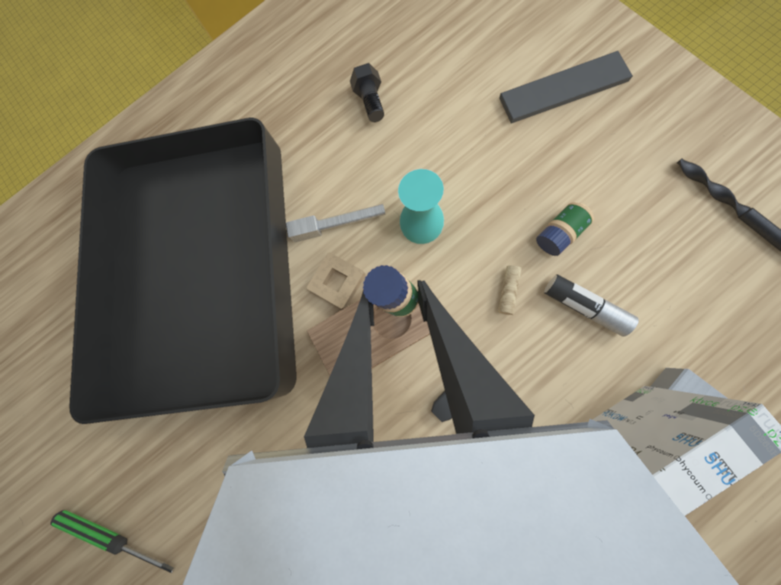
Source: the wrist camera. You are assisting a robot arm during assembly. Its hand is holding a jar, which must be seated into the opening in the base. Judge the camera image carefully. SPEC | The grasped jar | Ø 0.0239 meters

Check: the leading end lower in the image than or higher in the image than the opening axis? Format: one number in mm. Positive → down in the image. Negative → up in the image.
-7.4

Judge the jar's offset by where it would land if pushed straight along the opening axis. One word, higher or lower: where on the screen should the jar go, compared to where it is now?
lower

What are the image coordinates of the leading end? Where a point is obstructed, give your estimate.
(401, 299)

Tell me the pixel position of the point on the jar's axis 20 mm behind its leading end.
(393, 292)

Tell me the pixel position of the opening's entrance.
(391, 318)

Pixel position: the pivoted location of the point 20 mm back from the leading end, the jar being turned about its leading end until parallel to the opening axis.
(399, 293)

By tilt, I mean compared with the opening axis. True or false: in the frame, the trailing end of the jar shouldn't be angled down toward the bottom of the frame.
False

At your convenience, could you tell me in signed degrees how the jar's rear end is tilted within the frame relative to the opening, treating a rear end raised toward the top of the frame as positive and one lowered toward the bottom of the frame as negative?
+2°

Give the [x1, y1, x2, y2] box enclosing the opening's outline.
[371, 298, 411, 338]

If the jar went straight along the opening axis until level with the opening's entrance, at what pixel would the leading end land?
(406, 309)

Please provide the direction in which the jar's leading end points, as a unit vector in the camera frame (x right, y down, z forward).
[0.29, 0.21, 0.93]

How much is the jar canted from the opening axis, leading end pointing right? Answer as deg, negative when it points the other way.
11

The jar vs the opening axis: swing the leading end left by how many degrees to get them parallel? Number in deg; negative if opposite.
11

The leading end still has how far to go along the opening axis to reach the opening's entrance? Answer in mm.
Can't tell exactly from nearly end-on: about 30 to 57 mm. A look from the side would help.
